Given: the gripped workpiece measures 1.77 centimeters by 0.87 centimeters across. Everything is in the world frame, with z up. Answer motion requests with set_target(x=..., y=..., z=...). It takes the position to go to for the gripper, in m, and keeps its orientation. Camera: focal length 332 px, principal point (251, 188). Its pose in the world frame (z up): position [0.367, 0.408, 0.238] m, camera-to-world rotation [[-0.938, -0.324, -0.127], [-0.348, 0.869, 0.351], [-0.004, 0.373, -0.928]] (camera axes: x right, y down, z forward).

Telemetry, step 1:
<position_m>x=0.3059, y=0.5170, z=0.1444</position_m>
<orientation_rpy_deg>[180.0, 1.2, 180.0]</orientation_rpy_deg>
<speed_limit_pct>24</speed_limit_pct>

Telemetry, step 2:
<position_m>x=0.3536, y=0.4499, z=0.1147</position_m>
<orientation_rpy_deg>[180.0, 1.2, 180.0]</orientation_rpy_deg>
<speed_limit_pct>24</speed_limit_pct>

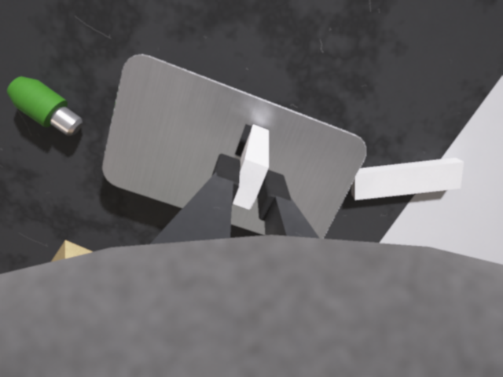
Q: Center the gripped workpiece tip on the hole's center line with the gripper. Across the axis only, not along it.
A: set_target(x=0.3568, y=0.4522, z=0.1147)

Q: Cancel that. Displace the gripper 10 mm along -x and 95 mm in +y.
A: set_target(x=0.3436, y=0.5449, z=0.1147)
